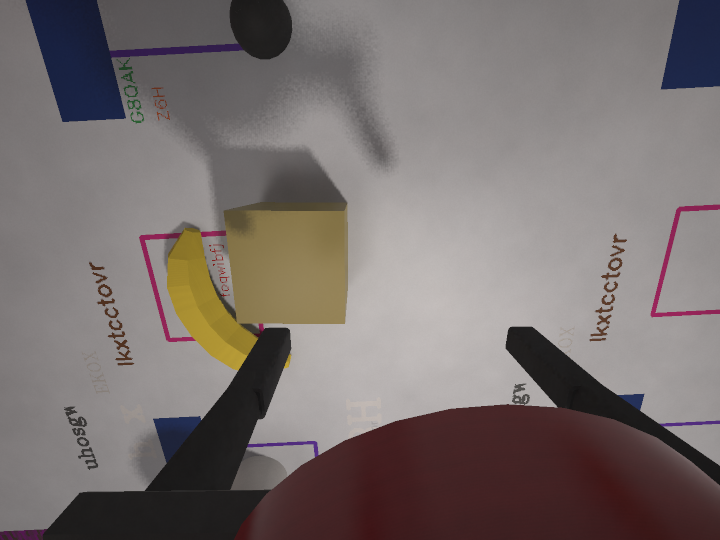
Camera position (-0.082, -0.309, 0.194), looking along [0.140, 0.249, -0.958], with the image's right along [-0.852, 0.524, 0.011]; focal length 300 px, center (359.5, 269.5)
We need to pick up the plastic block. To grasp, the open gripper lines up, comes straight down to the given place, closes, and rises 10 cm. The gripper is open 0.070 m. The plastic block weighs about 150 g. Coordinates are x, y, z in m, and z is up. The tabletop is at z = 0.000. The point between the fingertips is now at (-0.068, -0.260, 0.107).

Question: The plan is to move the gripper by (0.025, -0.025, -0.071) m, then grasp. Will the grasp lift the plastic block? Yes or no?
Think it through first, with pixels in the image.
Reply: Open fingertips: (253, 258) and (382, 258)
Their height above the table: 0.036 m
Way in: a finger hits the plastic block at (231, 275).
Answer: No

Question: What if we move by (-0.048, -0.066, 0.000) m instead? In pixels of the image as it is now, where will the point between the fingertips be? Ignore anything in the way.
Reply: (435, 43)

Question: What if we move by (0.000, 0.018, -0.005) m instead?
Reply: (422, 370)

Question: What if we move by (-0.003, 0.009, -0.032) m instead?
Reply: (405, 313)

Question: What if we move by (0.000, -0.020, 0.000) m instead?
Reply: (366, 289)

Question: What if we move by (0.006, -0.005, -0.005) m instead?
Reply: (374, 329)

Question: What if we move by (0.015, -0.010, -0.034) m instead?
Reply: (345, 298)

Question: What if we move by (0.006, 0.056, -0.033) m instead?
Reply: (435, 398)

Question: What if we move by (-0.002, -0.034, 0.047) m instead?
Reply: (338, 317)
